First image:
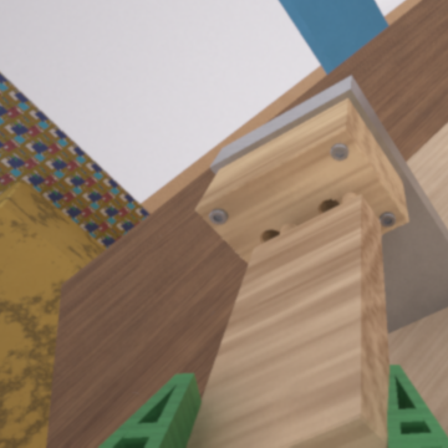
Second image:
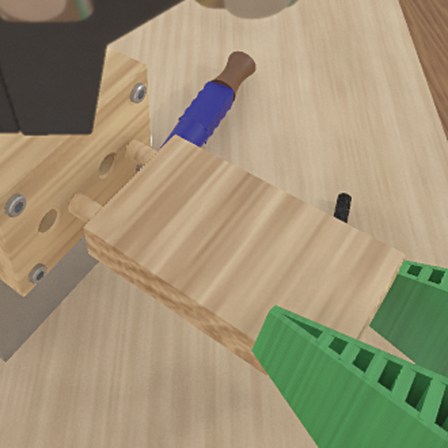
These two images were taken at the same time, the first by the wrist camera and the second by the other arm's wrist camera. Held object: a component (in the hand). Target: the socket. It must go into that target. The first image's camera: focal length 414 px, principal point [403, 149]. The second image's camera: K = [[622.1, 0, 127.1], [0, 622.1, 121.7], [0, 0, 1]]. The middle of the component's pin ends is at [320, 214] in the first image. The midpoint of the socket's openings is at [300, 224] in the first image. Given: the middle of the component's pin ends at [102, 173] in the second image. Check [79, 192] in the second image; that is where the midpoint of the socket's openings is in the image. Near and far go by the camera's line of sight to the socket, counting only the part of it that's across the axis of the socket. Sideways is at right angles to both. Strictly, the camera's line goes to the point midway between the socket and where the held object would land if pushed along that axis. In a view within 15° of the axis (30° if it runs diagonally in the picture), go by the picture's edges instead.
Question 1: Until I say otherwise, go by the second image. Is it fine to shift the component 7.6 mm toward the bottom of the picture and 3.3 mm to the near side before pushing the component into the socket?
Yes. It's already straight, so go ahead.

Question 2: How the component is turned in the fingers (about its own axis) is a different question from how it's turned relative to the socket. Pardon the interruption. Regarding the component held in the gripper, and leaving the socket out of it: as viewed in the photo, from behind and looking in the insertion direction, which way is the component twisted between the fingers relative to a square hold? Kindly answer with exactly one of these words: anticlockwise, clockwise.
anticlockwise
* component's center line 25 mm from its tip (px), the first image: [312, 268]
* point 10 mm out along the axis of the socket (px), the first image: [296, 243]
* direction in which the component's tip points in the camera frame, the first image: [-0.09, -0.45, 0.89]
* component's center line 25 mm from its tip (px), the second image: [178, 218]
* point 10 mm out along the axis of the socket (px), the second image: [108, 211]
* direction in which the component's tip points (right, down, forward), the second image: [-0.78, -0.41, 0.47]
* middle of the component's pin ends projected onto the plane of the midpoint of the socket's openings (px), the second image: [99, 171]
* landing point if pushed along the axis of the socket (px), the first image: [320, 211]

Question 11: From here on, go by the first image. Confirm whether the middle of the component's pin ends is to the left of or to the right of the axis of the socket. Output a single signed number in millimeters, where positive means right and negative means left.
5.6
